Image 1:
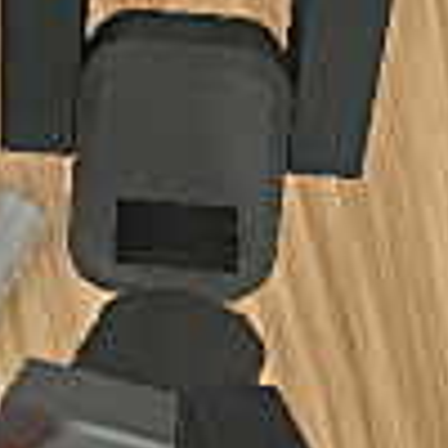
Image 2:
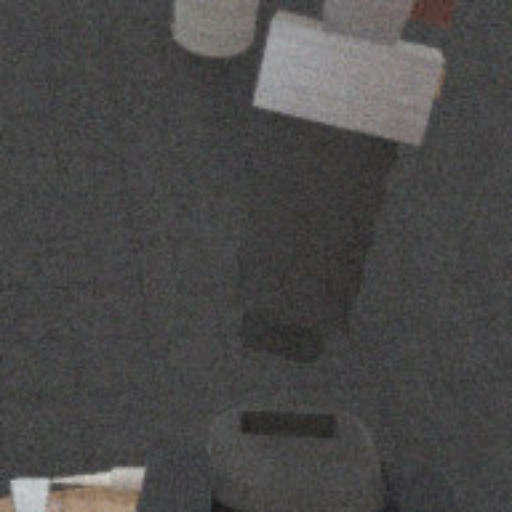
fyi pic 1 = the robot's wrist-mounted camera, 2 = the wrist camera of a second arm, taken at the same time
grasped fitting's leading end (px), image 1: (189, 321)
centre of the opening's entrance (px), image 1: (177, 235)
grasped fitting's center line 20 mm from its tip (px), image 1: (158, 390)
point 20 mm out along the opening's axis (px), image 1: (177, 298)
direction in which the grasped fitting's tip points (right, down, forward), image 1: [0.21, -0.27, 0.94]
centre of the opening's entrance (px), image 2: (290, 424)
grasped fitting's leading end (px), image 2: (279, 349)
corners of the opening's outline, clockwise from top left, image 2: (240, 410), (335, 415), (341, 438), (242, 433)
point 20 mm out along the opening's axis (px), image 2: (302, 284)
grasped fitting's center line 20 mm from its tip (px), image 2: (313, 212)
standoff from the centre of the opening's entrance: 8.1 mm
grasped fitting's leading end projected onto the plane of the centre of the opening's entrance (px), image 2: (274, 403)
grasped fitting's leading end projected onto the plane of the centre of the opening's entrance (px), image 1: (189, 295)

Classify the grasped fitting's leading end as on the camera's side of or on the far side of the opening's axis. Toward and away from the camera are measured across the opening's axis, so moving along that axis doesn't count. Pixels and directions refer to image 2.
far side

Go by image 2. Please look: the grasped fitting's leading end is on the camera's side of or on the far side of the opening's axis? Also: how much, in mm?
6.3 mm to the far side

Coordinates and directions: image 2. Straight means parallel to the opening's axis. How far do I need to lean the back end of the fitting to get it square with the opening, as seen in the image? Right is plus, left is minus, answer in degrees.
-9°

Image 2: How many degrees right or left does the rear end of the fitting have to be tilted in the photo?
9° left.

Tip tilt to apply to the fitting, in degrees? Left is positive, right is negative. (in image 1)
+9°

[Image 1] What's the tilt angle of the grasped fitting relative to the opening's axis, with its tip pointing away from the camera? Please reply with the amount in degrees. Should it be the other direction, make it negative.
+1

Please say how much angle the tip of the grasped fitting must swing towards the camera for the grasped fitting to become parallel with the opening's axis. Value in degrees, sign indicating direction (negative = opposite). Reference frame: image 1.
+1
